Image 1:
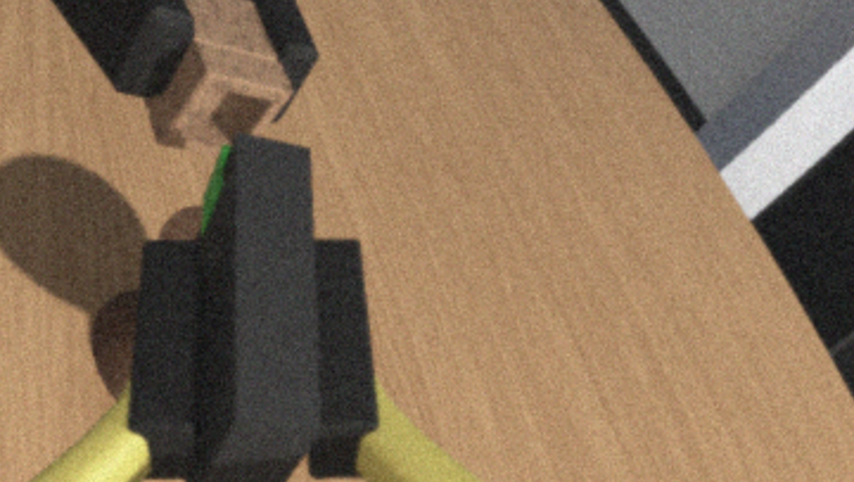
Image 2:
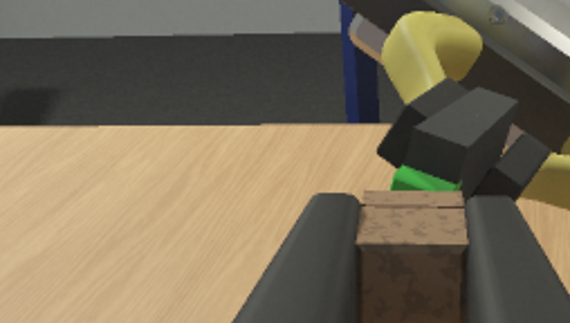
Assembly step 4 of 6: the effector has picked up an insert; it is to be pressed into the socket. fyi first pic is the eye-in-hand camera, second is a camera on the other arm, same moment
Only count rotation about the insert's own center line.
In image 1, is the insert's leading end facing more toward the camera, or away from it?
away

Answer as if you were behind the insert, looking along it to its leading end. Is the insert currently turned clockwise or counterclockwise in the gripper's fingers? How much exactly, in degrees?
17° clockwise

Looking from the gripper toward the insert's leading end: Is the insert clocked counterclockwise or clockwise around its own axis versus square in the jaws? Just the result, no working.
clockwise

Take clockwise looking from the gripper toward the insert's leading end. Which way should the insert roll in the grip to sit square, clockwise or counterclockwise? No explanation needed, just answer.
counterclockwise

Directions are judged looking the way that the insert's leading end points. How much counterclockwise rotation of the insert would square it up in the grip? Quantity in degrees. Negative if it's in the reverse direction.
17
